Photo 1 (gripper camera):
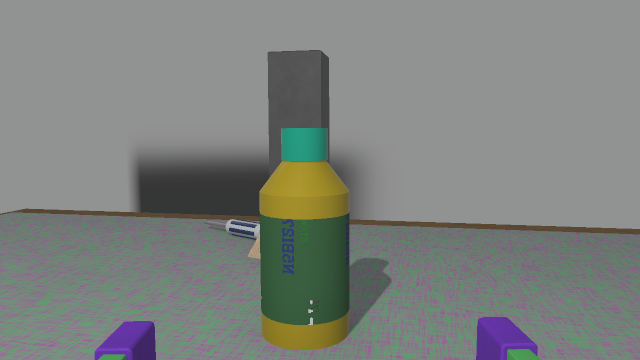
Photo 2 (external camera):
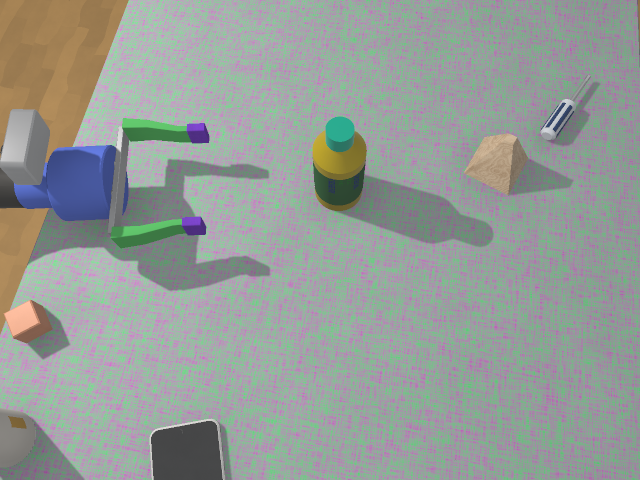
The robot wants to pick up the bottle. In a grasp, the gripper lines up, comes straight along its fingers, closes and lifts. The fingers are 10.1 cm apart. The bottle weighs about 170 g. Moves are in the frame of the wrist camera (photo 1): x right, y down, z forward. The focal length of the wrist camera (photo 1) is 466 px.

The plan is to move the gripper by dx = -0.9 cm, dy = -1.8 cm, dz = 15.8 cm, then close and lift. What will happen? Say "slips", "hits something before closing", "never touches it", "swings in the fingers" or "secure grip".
secure grip
